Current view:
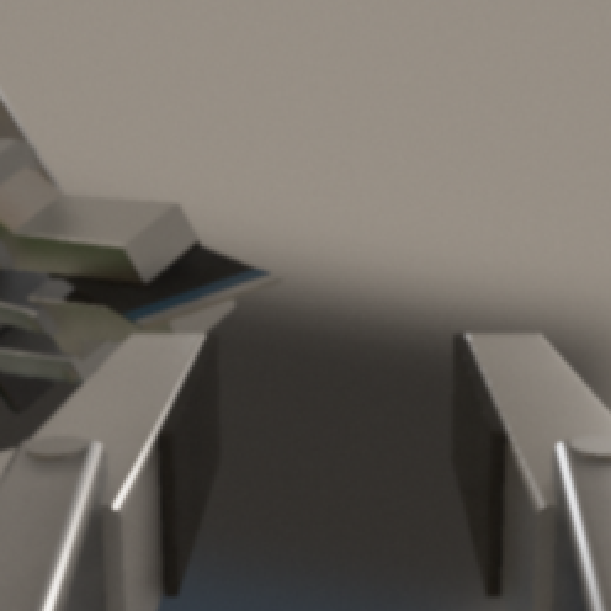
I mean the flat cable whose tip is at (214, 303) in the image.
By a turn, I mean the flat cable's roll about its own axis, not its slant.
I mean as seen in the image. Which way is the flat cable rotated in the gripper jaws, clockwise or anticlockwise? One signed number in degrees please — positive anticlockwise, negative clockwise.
-17
